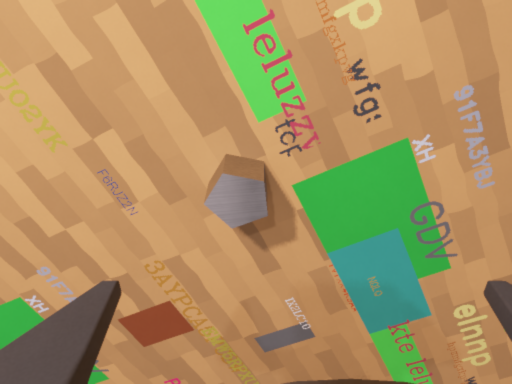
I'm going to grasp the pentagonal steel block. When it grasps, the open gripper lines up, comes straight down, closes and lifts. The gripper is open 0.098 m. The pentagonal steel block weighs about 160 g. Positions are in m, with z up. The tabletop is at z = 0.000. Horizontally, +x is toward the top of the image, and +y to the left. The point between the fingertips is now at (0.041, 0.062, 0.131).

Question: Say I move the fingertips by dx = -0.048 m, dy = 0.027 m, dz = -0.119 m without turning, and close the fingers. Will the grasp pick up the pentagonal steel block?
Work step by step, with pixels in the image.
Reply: Open fingertips: (148, 199) and (318, 198)
Their height above the table: 0.012 m
Way in: clear.
The fingers overlap it by 0.012 m from their tips.
Width at the pads: 0.032 m
Once gripped, the pads press on it about 20° from head-on.
Weight: about 160 g
Center of mass: (239, 190), 0.006 m horizontally from the middle of where it's gripped
The pads can hold that.
Answer: Yes.

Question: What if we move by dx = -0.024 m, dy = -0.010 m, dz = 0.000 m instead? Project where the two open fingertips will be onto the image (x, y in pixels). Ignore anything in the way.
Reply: (166, 346) and (493, 347)
